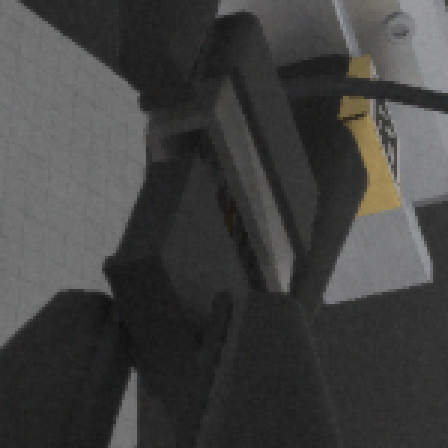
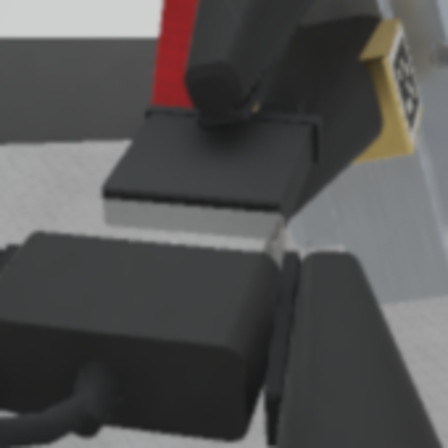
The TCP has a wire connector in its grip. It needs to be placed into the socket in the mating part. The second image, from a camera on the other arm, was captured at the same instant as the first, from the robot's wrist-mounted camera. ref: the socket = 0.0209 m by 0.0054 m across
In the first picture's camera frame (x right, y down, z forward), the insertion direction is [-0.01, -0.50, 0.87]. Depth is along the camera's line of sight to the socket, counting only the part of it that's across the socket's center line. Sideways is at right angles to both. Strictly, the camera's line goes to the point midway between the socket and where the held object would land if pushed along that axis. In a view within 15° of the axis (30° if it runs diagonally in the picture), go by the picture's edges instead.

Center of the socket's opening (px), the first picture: x=215, y=219
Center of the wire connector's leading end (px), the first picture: x=209, y=243
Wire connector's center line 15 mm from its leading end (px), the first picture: x=185, y=326
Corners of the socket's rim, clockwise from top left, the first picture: x=158, y=139, x=206, y=126, x=271, y=296, x=225, y=306
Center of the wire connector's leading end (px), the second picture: x=189, y=215
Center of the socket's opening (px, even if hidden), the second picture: x=177, y=238
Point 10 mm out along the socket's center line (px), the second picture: x=202, y=192
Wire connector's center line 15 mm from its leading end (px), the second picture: x=223, y=152
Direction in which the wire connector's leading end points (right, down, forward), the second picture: [-0.14, 0.49, -0.86]
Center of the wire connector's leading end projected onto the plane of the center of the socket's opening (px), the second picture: x=177, y=238
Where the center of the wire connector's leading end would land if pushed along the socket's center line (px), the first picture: x=216, y=220

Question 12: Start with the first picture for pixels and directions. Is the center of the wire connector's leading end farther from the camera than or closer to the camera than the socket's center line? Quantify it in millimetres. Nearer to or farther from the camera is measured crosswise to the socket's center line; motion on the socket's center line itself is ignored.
0.1 mm farther

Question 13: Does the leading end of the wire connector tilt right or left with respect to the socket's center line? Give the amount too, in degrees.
0°

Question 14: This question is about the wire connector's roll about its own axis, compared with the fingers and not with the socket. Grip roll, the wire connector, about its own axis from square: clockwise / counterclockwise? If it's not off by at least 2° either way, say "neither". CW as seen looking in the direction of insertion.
Counterclockwise
